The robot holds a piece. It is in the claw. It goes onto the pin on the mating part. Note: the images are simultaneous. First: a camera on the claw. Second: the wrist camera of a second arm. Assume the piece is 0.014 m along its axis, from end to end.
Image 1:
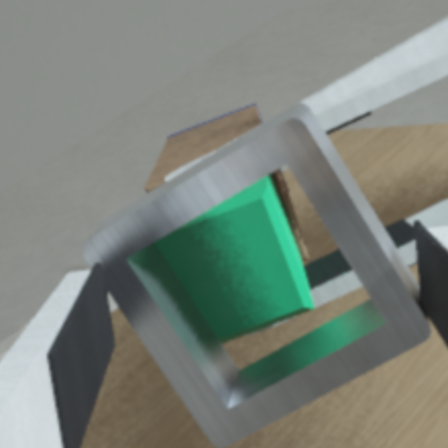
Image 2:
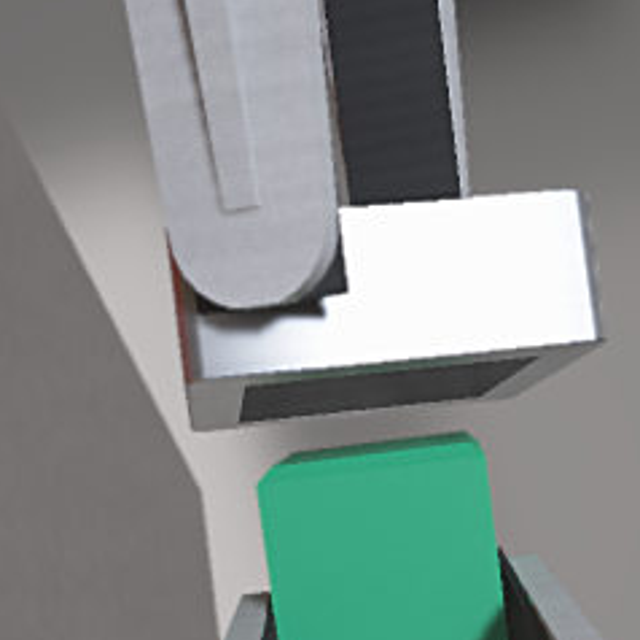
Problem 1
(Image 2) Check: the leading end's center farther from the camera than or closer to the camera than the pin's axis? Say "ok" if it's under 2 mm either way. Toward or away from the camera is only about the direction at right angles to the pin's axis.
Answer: closer
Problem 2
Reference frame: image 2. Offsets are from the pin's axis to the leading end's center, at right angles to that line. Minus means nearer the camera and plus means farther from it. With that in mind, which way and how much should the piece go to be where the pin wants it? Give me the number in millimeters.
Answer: +7.5 mm
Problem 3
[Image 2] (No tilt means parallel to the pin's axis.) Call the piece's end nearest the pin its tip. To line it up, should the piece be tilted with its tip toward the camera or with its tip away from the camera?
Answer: Tilt it 9° with its tip away from the camera.
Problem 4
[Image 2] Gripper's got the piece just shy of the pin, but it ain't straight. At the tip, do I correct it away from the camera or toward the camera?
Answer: Away
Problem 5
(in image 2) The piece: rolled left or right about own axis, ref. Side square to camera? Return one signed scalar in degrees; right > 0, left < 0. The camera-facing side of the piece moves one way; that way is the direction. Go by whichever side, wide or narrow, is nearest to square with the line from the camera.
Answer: 8
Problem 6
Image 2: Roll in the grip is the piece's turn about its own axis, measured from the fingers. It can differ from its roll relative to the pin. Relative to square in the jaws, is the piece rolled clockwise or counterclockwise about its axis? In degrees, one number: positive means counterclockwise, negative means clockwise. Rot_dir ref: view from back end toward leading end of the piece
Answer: 26
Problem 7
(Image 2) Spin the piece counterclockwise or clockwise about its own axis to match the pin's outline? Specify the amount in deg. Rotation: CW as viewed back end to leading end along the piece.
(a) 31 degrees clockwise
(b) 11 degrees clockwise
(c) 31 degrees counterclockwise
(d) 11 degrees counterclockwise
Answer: b
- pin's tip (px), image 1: (227, 274)
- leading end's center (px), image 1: (265, 261)
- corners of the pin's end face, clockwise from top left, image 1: (148, 241), (262, 198), (304, 307), (193, 348)
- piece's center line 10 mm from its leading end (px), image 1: (258, 281)
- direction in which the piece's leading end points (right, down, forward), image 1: [0.08, -0.24, 0.97]
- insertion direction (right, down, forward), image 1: [-0.06, -0.19, 0.98]
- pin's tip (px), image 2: (374, 447)
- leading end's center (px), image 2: (377, 392)
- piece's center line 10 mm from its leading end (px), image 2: (365, 299)
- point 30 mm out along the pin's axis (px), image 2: (339, 177)
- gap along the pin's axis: 6.2 mm
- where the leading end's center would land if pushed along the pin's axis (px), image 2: (384, 450)
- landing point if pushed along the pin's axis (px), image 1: (264, 251)
